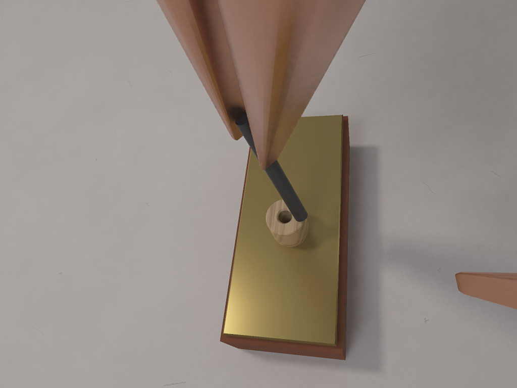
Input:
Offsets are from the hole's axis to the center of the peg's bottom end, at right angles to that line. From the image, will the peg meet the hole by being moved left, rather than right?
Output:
Yes
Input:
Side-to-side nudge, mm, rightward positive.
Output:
-6 mm
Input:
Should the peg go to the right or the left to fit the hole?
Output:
It should go to the left.
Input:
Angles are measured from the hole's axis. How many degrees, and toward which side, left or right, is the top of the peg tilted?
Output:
7.0 degrees, left
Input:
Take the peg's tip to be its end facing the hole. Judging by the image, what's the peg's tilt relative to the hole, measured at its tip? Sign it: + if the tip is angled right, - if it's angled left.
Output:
7.0°
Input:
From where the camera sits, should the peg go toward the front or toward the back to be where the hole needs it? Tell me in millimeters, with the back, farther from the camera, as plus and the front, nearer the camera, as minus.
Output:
+3 mm
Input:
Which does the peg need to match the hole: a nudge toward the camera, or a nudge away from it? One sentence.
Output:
It needs a nudge away from the camera.
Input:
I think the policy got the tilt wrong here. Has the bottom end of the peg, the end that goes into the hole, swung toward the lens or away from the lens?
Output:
toward
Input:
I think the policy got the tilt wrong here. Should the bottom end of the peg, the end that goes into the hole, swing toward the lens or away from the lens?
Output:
away
